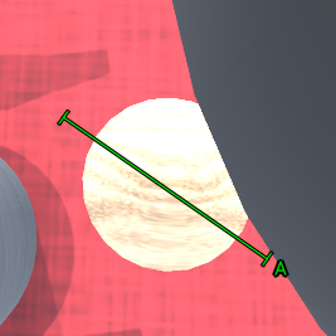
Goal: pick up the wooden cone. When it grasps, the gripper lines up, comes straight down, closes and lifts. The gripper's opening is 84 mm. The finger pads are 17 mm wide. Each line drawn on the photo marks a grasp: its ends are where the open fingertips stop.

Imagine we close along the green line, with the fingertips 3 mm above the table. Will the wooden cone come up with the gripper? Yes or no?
No
